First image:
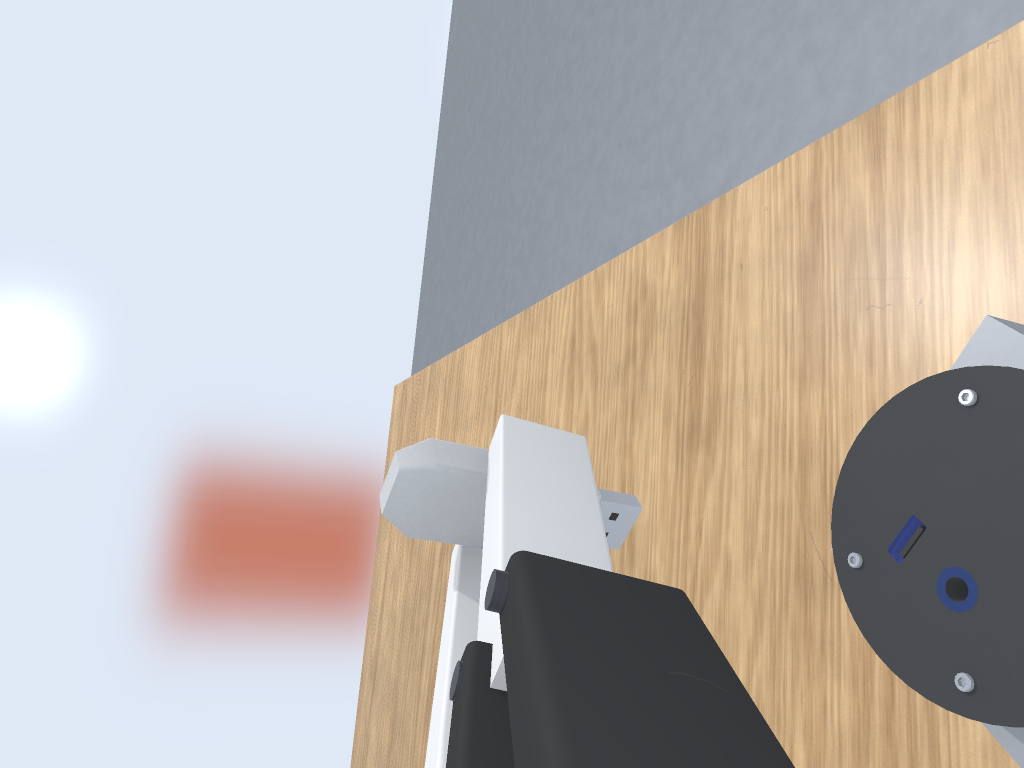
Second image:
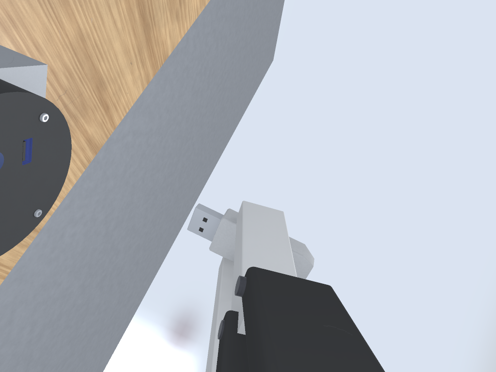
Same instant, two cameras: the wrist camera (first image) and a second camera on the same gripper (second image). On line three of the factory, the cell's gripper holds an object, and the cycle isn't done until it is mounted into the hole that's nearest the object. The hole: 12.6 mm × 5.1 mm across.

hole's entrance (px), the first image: (906, 539)
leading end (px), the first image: (627, 522)
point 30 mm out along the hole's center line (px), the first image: (816, 530)
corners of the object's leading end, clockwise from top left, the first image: (635, 494), (643, 508), (619, 550), (612, 536)
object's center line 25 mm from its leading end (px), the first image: (523, 505)
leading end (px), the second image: (192, 216)
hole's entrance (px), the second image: (27, 151)
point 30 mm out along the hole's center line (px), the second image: (85, 177)
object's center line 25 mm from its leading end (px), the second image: (246, 242)
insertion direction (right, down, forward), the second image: [-0.92, -0.39, 0.10]
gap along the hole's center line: 80.9 mm
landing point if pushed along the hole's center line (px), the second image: (29, 144)
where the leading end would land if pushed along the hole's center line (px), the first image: (896, 546)
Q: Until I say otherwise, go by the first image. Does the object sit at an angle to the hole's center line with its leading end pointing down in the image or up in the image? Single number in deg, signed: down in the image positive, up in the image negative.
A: +4
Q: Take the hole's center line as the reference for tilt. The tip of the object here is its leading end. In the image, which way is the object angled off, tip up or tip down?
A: Tip down
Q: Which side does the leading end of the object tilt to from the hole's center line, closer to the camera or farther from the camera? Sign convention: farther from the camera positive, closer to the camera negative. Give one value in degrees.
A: +1
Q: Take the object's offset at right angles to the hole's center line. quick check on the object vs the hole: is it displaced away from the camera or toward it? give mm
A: away from the camera, 3.0 mm
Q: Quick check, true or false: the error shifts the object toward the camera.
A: False
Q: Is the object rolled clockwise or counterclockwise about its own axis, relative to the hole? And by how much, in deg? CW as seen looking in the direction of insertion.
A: 0°
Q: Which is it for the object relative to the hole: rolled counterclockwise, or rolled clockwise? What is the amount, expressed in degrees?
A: 0°
